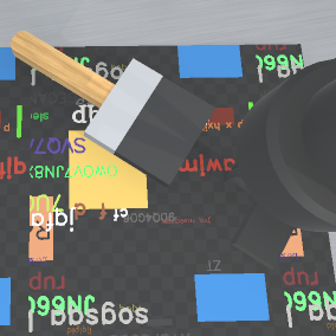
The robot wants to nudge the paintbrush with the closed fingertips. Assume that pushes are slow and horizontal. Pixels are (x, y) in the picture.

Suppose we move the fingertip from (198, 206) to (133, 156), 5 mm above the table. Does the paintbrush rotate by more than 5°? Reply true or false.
true
